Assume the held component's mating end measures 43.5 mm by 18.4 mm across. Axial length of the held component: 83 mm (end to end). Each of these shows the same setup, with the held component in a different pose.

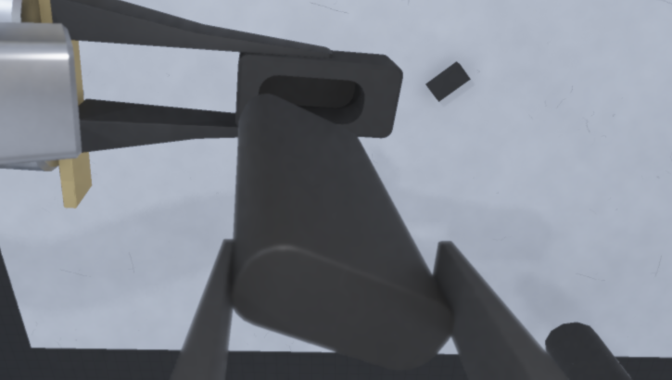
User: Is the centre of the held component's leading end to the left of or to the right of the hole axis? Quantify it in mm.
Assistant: 7.3 mm left

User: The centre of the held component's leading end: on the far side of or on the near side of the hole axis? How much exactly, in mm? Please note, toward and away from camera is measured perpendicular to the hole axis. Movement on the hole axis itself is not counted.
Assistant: 2.8 mm to the near side

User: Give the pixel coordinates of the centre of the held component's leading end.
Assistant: (301, 136)

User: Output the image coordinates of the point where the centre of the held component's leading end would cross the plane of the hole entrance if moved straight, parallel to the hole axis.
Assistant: (293, 99)

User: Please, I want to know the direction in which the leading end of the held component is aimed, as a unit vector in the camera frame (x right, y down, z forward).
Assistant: [-0.08, -0.43, 0.90]

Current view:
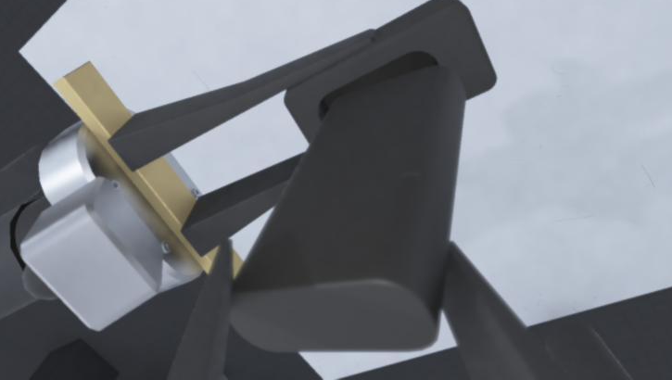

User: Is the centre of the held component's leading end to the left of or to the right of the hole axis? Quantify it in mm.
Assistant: 4.3 mm right

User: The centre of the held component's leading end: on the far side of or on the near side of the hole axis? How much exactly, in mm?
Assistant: 1.6 mm to the near side

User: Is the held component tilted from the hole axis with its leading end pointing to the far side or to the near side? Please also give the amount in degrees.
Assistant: 5 degrees to the near side

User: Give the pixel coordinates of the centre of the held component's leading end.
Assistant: (394, 106)

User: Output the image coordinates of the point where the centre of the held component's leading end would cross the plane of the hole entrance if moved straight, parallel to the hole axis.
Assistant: (390, 90)

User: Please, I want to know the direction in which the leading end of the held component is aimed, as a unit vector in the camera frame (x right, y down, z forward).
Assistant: [0.34, -0.56, 0.75]

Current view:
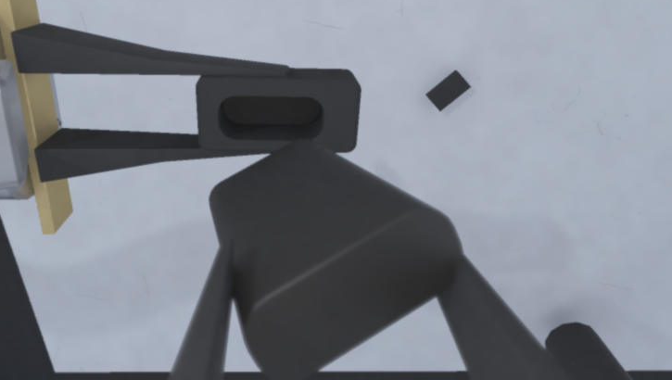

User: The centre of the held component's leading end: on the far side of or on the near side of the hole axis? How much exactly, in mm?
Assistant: 9.5 mm to the far side

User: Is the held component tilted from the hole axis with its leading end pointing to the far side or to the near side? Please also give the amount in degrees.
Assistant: 13 degrees to the far side

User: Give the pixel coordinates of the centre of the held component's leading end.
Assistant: (269, 183)

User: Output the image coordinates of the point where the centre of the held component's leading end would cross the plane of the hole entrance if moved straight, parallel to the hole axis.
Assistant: (270, 139)

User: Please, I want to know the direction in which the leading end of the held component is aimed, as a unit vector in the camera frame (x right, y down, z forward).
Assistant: [-0.24, -0.19, 0.95]

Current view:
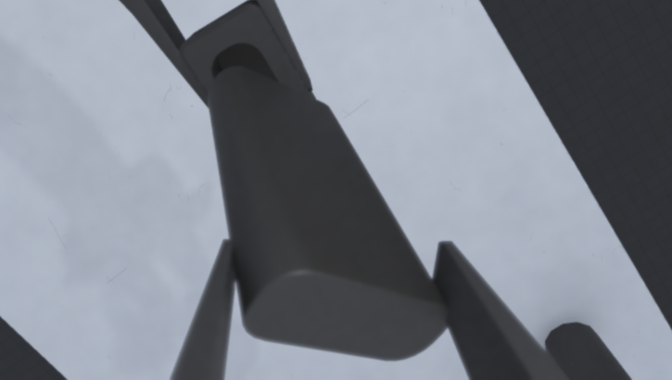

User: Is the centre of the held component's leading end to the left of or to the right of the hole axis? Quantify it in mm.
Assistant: 4.7 mm right

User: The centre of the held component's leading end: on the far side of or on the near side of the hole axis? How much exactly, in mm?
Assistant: 3.4 mm to the near side

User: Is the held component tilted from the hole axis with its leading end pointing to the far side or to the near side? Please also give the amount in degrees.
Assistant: 10 degrees to the near side

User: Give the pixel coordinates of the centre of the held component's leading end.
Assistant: (273, 109)

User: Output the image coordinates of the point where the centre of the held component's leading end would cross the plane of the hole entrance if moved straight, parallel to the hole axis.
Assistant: (273, 94)

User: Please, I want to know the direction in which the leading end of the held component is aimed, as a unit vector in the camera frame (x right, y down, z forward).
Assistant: [-0.21, -0.56, 0.80]

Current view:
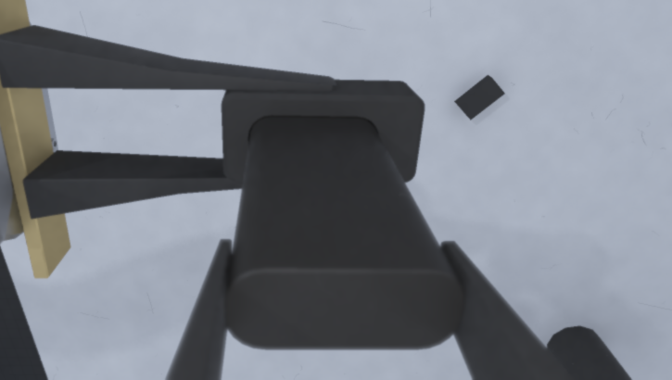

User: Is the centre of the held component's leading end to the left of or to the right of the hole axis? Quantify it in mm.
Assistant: 0.0 mm

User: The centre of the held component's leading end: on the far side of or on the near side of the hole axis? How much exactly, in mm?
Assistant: 0.0 mm

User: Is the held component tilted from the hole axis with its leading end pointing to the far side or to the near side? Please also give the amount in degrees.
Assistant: 0 degrees

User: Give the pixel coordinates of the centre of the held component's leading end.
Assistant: (313, 143)

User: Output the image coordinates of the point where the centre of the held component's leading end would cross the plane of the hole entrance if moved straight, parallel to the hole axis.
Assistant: (313, 143)

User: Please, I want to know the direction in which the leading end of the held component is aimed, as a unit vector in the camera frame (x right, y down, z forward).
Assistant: [-0.02, -0.39, 0.92]

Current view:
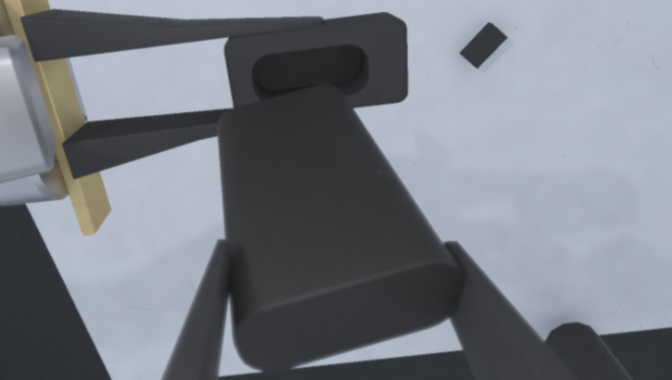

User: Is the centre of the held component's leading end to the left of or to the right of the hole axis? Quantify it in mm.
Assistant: 11.9 mm left

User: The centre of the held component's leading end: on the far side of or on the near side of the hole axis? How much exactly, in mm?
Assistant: 7.0 mm to the far side

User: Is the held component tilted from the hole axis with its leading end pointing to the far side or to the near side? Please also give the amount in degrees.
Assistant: 9 degrees to the near side

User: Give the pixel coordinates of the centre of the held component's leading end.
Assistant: (282, 120)

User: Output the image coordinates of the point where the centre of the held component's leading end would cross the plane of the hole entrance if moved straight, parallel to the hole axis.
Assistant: (282, 97)

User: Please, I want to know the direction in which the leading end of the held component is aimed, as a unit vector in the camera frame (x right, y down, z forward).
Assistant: [-0.17, -0.50, 0.85]

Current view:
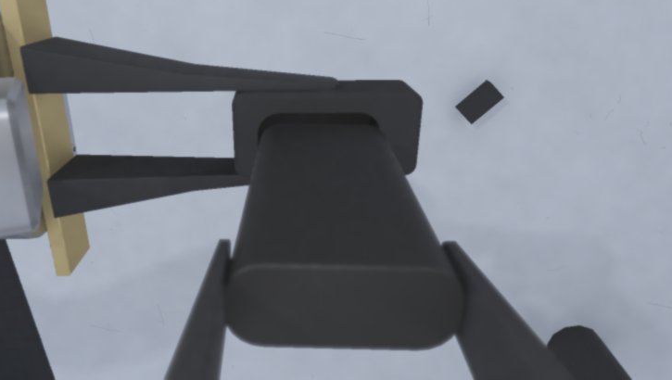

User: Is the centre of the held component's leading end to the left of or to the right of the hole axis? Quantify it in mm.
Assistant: 0.5 mm right

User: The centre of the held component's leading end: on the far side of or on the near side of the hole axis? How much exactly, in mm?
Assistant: 0.4 mm to the far side

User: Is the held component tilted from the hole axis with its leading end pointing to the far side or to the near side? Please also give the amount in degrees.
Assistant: 1 degree to the far side

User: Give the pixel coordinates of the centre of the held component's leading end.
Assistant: (322, 149)

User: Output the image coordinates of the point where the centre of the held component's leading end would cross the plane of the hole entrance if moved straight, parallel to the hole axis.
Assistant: (320, 139)

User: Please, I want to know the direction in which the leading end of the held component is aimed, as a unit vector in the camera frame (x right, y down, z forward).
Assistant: [0.02, -0.36, 0.93]

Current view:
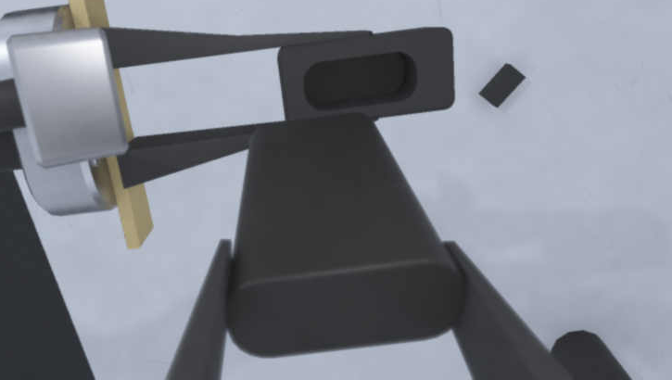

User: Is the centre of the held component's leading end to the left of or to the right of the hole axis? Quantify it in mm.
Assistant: 20.0 mm left

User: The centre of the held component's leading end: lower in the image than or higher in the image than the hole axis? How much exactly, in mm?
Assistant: 17.4 mm lower

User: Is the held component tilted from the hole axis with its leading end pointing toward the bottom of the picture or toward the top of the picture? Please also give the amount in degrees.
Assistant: 8 degrees up

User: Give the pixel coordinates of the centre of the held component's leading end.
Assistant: (313, 143)

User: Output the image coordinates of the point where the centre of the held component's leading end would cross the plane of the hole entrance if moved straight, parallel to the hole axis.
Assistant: (309, 125)

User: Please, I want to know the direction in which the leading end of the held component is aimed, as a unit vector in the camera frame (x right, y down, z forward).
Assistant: [-0.02, -0.39, 0.92]
